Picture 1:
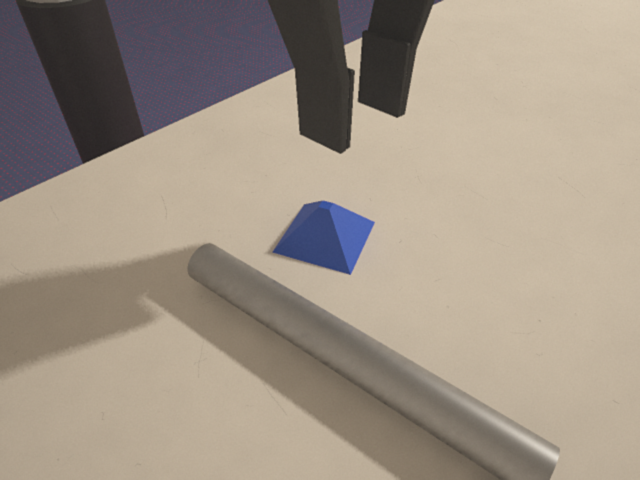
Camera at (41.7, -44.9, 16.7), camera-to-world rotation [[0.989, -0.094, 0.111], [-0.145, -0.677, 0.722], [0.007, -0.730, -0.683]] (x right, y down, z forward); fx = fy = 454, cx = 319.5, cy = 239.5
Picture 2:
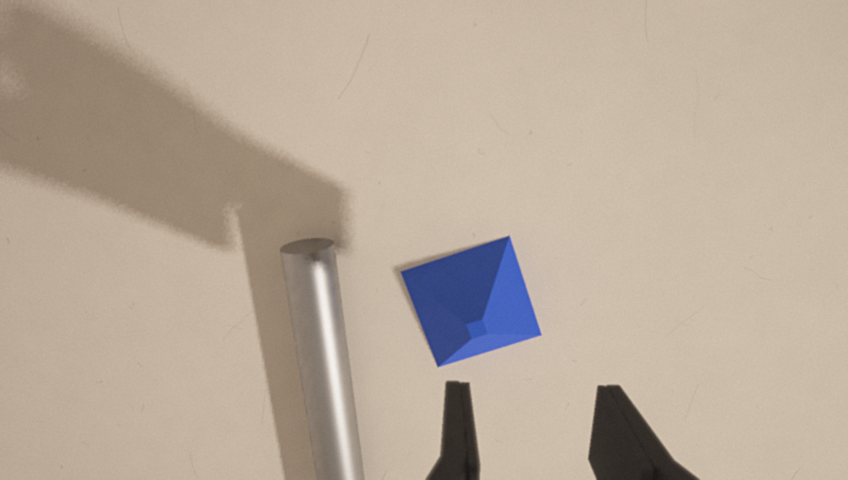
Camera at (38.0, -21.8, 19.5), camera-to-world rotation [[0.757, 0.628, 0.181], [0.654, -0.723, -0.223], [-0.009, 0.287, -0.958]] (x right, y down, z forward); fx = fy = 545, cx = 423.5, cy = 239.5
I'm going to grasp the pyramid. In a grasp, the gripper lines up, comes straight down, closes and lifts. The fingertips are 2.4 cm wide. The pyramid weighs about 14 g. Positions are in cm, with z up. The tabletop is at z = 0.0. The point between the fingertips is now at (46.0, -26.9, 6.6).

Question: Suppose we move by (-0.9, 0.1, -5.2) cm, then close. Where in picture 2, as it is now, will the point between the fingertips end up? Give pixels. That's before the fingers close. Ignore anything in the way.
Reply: (488, 317)

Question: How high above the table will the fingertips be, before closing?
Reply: 1.3 cm

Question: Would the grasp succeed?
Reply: No.
